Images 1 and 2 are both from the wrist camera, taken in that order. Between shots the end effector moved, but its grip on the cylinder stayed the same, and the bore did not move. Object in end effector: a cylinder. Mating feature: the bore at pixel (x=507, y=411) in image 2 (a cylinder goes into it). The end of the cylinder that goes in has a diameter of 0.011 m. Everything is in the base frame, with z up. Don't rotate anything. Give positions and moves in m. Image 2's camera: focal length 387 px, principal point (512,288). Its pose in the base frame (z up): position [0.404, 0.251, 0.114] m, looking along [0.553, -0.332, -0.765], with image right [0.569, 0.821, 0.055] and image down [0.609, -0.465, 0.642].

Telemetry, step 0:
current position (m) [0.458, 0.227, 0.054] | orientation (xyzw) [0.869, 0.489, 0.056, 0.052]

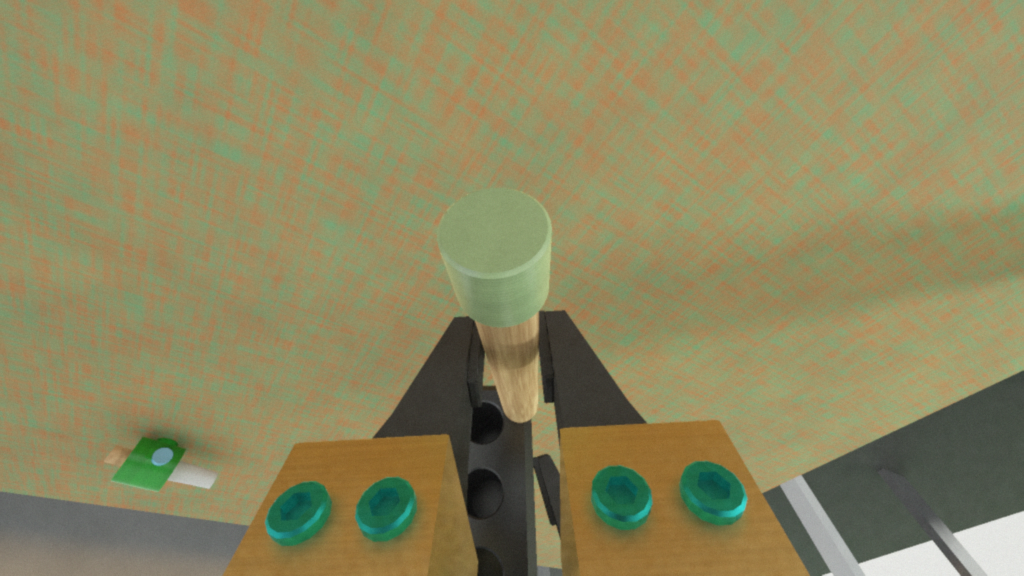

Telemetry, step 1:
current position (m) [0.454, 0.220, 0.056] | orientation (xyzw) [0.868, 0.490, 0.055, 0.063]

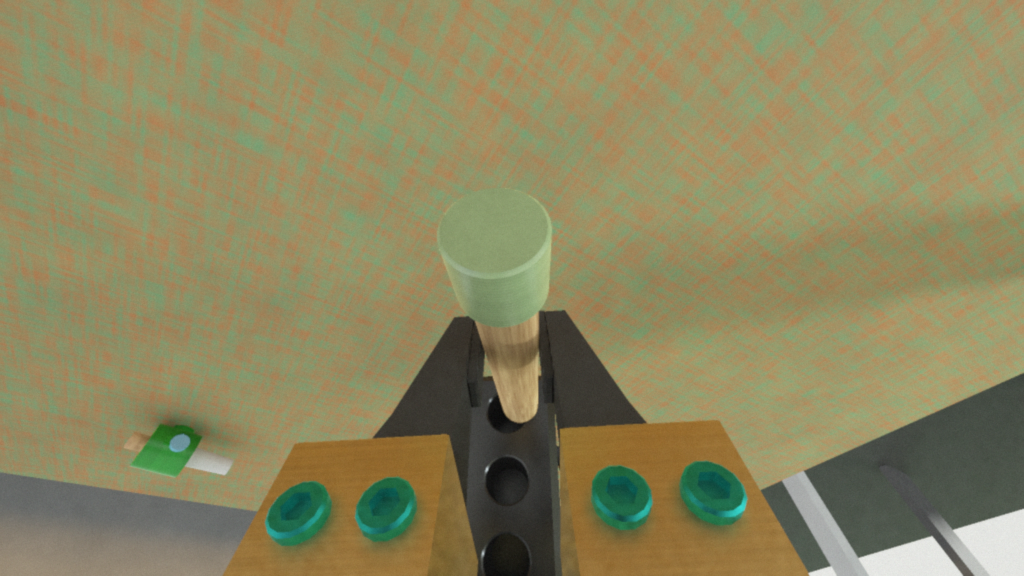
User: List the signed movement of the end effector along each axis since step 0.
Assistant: [-0.004, -0.007, 0.002]
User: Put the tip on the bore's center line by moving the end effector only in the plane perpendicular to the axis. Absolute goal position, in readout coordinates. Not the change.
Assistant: [0.452, 0.216, 0.057]
